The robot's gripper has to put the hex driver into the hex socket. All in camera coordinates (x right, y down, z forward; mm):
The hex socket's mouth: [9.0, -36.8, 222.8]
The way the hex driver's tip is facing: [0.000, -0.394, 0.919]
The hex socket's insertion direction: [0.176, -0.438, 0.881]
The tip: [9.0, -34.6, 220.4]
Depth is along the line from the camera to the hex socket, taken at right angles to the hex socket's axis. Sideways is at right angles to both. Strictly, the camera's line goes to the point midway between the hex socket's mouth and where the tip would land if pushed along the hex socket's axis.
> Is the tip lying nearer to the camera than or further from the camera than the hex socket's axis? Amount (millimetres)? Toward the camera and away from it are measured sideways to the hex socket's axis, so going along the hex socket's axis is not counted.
0.6 mm further

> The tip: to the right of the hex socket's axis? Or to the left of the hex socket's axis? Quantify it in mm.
0.8 mm right

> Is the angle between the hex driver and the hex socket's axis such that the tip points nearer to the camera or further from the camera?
Further

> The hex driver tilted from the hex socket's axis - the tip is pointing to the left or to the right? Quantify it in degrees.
8° left
